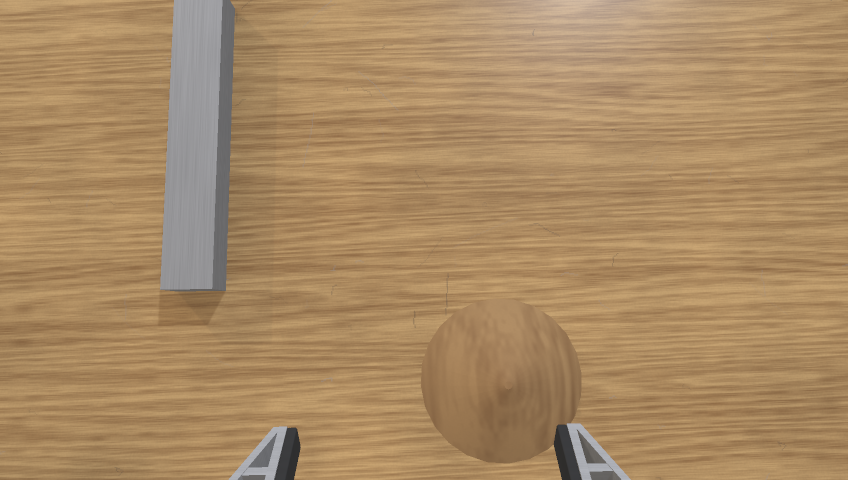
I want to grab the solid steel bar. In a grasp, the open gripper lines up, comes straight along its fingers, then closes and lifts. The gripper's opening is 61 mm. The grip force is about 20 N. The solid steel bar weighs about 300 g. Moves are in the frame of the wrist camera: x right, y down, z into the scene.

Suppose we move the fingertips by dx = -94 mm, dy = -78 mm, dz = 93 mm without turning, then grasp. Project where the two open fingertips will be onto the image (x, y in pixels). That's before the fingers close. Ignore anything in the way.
[117, 162] and [268, 161]

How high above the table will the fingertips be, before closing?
13 mm

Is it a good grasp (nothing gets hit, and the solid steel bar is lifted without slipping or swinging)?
Yes

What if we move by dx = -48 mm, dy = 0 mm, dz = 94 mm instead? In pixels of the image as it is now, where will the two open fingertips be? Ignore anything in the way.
[232, 355] and [382, 354]
